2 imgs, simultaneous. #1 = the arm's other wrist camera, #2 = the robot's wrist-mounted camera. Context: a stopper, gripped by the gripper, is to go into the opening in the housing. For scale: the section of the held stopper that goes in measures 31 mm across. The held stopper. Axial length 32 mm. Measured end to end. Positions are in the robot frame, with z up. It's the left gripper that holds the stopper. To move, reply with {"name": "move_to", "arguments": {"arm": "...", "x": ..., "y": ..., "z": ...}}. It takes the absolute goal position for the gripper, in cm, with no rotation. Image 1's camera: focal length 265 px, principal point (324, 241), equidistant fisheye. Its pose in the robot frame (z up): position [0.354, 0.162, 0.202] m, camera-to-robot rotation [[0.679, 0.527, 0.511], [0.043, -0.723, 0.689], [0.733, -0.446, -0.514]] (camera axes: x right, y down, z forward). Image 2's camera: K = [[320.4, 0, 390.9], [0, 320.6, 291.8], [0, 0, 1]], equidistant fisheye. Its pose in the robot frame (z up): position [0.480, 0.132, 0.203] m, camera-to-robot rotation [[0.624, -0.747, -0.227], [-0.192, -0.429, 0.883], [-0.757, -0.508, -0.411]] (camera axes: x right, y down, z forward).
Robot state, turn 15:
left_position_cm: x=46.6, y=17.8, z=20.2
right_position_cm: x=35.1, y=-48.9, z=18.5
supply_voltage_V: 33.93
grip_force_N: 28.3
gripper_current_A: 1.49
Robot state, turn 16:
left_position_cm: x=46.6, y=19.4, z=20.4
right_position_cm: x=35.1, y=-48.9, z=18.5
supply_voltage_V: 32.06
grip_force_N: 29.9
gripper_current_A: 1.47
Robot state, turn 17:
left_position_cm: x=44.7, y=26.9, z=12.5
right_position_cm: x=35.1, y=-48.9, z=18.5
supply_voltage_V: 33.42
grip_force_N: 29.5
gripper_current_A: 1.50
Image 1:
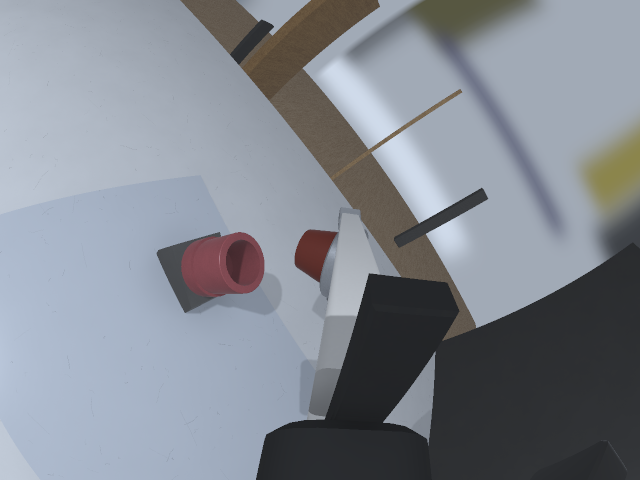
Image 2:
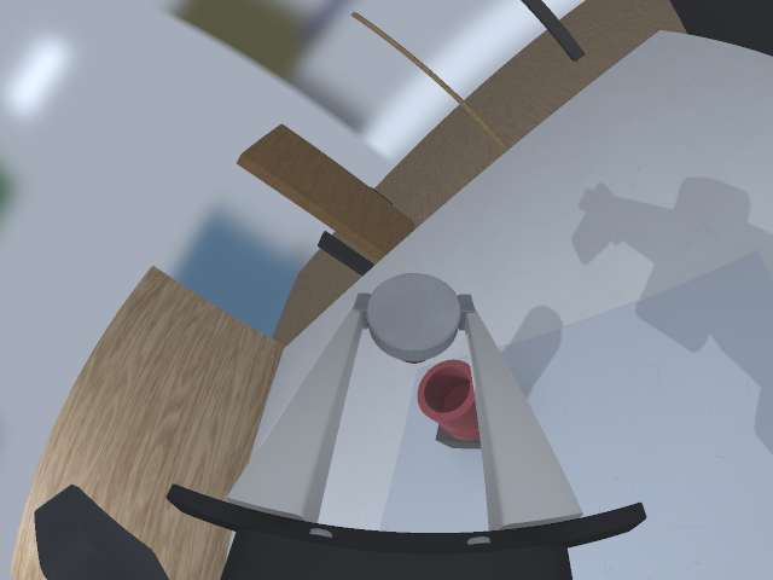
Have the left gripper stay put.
{"name": "move_to", "arguments": {"arm": "left", "x": 44.7, "y": 26.9, "z": 12.5}}
